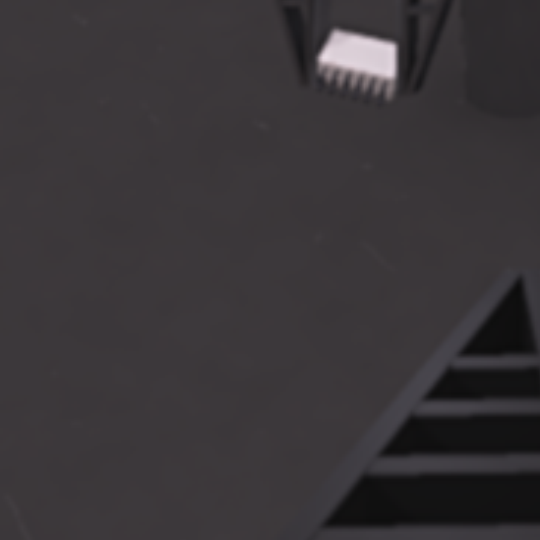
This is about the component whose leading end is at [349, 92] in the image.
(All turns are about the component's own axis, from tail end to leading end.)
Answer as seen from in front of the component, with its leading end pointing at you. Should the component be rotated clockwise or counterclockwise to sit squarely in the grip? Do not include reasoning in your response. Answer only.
counterclockwise
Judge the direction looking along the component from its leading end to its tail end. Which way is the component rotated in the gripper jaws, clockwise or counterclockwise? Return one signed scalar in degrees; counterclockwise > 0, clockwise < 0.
-10
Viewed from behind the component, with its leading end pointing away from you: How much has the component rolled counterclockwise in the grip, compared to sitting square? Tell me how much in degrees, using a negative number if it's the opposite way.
10
